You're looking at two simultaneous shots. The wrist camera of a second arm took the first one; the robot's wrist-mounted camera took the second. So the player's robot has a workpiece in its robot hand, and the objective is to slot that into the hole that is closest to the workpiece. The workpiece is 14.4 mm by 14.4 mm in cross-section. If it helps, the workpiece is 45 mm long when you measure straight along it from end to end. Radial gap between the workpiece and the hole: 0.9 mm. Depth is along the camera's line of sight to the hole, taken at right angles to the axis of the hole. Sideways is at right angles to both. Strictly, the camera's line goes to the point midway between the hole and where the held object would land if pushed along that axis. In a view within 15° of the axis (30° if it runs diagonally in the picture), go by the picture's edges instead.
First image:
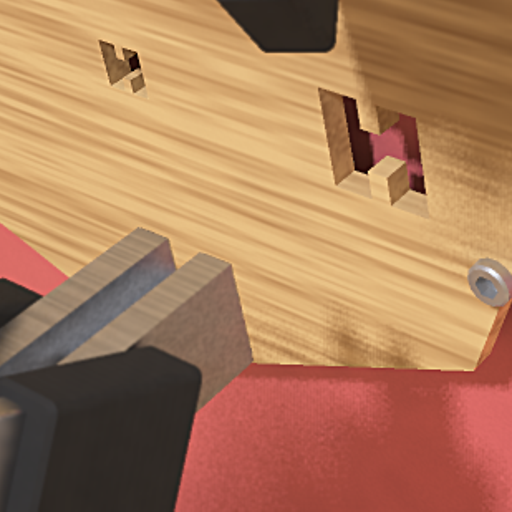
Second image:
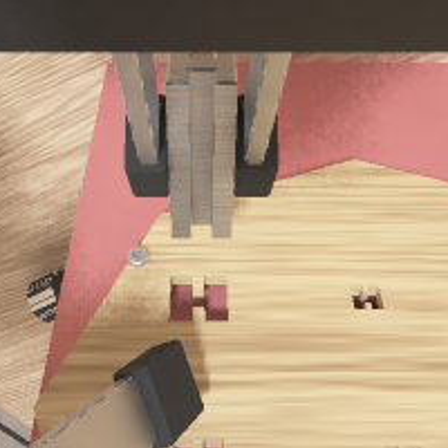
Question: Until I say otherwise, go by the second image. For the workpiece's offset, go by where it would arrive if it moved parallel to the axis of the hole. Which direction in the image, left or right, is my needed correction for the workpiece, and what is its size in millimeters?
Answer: Left, 0.9 mm

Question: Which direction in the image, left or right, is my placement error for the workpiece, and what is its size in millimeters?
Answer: Right, 0.9 mm
